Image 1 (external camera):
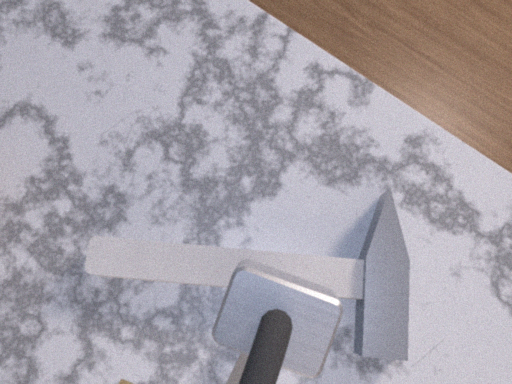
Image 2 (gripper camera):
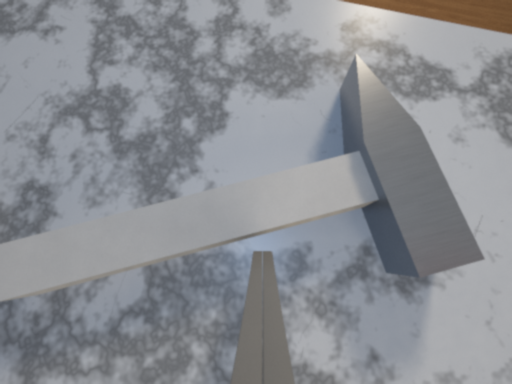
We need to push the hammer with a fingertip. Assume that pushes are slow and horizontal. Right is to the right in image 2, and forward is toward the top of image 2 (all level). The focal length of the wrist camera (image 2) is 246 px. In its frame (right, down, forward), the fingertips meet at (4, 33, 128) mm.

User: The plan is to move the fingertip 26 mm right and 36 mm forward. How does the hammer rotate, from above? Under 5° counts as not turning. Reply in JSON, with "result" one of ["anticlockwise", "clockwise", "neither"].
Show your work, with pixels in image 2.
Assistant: The push goes from (262, 256) to (309, 188).
In image 2, it goes mostly up.
The center of mass is at (372, 183).
The push's line passes left of the center of mass.
Pushing up, left of the center of mass, turns it clockwise.
Answer: {"result": "clockwise"}

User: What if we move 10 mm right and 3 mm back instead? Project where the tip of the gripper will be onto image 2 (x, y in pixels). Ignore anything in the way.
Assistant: (282, 262)

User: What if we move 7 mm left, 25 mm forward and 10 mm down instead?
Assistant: (251, 212)
